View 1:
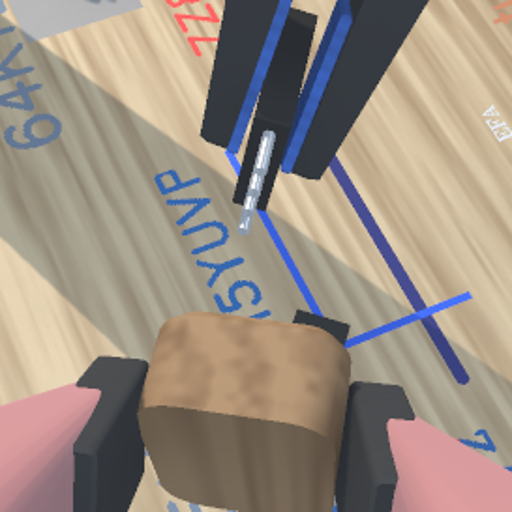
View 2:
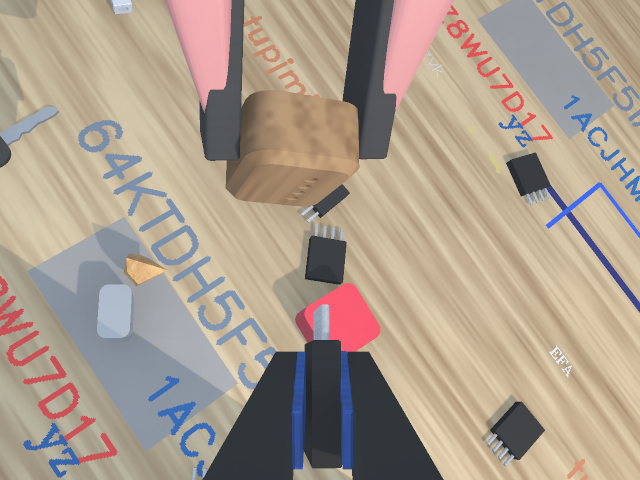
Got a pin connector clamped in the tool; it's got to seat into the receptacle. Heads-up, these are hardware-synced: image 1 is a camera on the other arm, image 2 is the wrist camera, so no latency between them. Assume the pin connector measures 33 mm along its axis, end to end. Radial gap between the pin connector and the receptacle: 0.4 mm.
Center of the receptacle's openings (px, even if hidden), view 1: x=239, y=371
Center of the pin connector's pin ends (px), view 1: x=251, y=203
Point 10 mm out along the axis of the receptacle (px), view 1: x=252, y=316
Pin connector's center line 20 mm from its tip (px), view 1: x=273, y=112
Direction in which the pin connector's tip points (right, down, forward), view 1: [-0.19, 0.89, -0.41]
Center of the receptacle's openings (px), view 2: x=301, y=189
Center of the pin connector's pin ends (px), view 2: x=320, y=308
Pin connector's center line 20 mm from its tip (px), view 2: x=321, y=398
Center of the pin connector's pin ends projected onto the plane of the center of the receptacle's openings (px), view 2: x=320, y=187
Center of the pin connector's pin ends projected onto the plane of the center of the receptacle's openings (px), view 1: x=212, y=356
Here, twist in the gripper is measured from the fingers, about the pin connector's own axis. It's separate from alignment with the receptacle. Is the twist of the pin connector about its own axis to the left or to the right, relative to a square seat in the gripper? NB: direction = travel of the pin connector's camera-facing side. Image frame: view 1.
Left
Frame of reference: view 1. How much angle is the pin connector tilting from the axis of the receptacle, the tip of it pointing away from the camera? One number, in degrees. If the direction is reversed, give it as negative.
0
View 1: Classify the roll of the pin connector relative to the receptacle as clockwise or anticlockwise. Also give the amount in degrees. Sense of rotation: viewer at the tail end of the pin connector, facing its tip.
14° anticlockwise
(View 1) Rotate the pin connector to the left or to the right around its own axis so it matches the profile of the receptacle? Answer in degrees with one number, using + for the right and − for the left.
-14
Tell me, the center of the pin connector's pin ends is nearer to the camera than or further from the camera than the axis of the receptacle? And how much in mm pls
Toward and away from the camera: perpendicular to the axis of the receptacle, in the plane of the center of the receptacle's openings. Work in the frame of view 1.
2.4 mm nearer
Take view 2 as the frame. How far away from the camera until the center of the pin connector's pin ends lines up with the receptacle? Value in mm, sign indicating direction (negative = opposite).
1.8
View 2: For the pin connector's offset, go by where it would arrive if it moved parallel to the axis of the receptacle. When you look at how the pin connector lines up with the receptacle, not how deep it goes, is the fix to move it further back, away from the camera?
Yes
